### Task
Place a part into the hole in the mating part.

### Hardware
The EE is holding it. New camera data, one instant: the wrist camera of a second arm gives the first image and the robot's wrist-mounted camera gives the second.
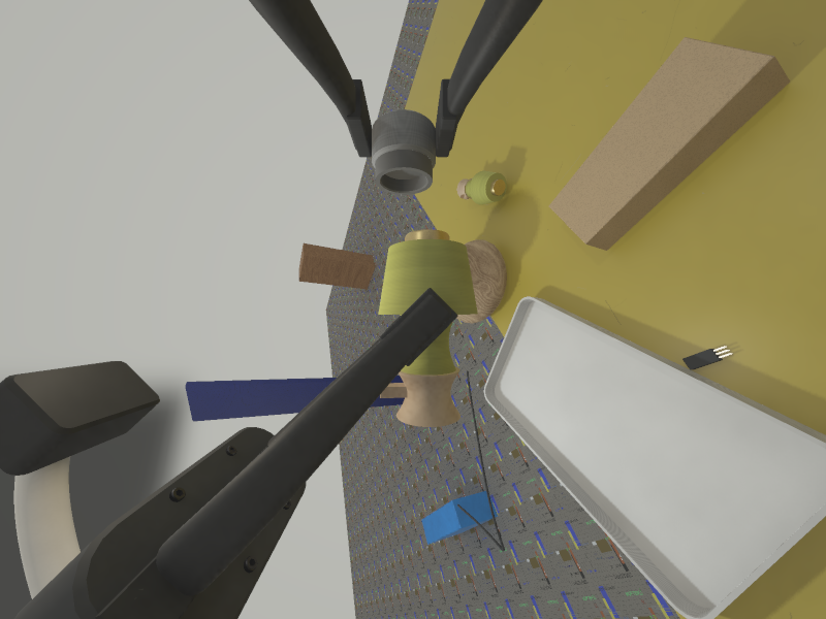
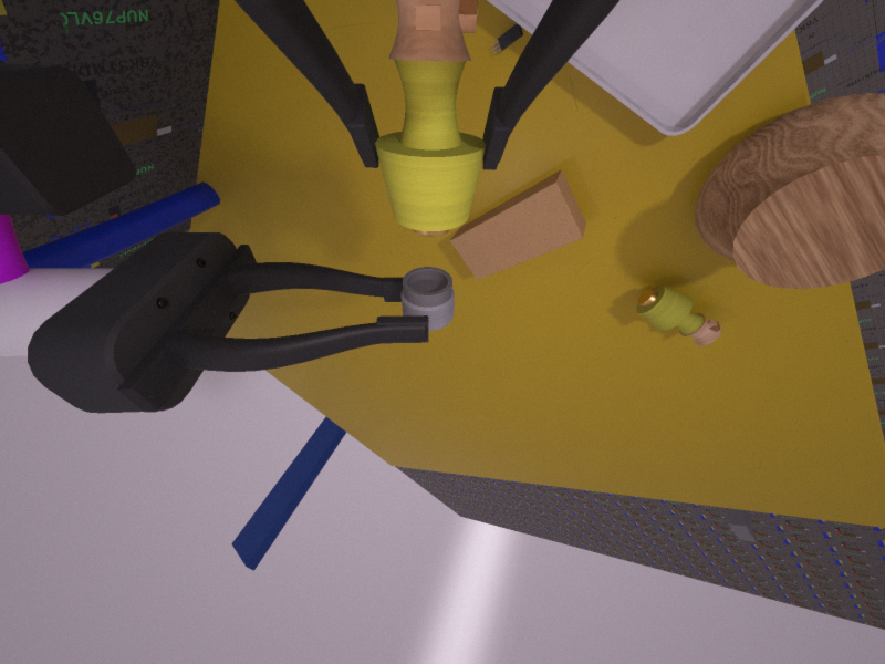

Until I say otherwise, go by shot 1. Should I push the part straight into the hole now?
No. Move the part 10.5 mm left and 2.7 mm towards the camera. Then slide it straight in.
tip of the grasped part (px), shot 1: (427, 235)
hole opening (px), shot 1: (403, 182)
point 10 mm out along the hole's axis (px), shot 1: (404, 204)
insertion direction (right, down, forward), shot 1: [-0.01, -1.00, 0.03]
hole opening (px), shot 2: (427, 280)
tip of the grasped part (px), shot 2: (431, 227)
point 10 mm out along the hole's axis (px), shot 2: (427, 263)
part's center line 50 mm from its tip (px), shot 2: (430, 99)
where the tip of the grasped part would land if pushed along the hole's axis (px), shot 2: (431, 269)
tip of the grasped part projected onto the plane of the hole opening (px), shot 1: (426, 184)
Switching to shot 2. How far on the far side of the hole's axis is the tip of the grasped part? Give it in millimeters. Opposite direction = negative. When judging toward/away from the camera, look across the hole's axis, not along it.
10.6
